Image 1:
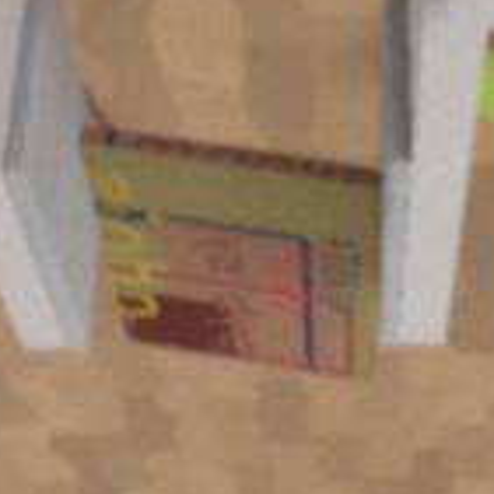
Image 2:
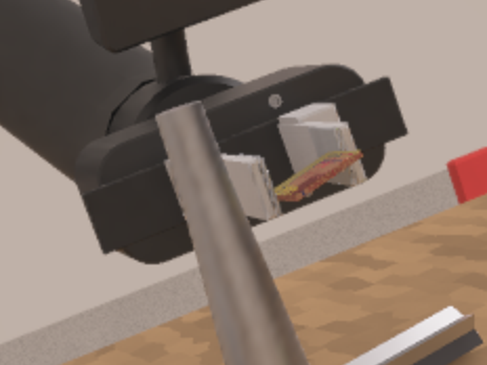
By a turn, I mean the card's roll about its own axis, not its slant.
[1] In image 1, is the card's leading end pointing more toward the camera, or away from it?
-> away
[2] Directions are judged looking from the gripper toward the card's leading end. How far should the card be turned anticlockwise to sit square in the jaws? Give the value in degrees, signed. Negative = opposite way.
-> 12
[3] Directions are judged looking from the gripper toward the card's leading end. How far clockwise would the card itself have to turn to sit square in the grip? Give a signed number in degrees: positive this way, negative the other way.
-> -12
